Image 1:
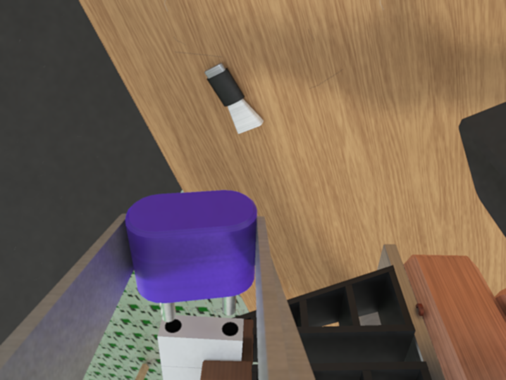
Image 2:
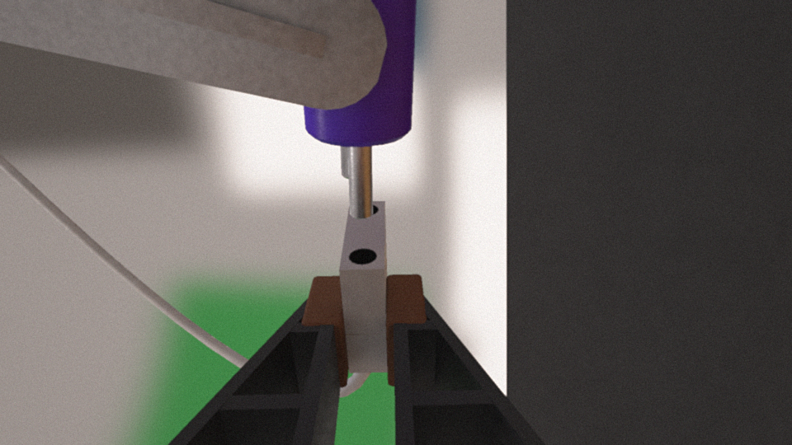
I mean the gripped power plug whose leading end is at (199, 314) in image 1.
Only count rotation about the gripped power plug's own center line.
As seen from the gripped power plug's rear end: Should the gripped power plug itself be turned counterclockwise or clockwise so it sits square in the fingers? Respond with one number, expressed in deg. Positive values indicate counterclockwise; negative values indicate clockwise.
-8
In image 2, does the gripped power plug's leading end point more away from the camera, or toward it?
Away
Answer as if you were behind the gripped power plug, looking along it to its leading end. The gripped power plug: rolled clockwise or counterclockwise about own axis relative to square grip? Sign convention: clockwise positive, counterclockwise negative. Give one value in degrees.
-8
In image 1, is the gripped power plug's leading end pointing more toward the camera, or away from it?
Away
